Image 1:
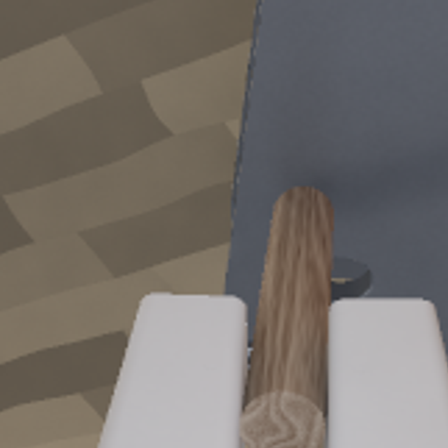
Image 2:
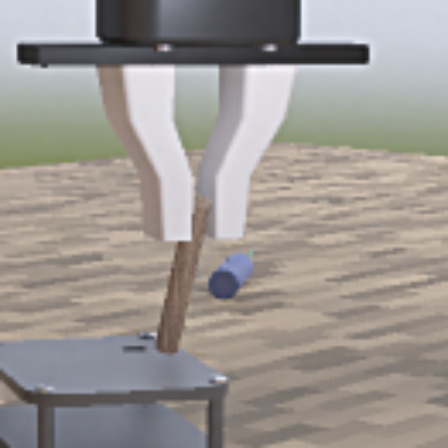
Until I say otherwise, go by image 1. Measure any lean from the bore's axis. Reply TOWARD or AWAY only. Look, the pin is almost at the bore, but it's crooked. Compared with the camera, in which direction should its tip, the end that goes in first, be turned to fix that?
TOWARD
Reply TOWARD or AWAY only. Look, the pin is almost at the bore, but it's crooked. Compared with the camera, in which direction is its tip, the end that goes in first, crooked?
AWAY
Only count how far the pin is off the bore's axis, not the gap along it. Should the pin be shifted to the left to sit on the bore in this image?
No
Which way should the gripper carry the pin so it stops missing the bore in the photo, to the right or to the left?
It should carry it to the right.
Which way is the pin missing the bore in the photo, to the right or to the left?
It's missing it to the left.
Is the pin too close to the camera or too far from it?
Too close
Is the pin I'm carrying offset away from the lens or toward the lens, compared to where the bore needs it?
It's offset toward the lens.
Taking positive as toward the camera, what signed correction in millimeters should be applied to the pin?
-14.4 mm
